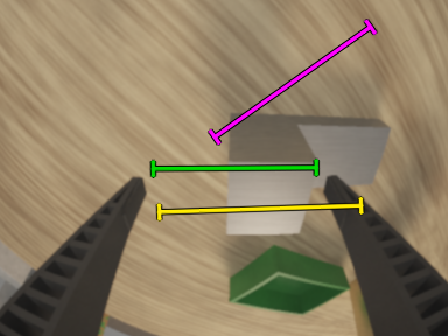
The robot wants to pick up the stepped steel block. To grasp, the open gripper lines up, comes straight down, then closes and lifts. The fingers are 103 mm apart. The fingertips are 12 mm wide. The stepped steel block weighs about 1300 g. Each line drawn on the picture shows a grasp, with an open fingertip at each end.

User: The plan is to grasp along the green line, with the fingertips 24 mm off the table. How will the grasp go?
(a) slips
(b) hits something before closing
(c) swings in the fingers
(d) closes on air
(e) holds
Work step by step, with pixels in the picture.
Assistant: Open fingertips: (153, 168) and (316, 167)
Way in: clear.
The fingers overlap it by 34 mm from their tips.
Width at the pads: 40 mm
Once gripped, the pads press on it head-on.
Weight: about 1300 g
Center of mass: (290, 164), 18 mm horizontally from the middle of where it's gripped
The pads can hold that.
Answer: e
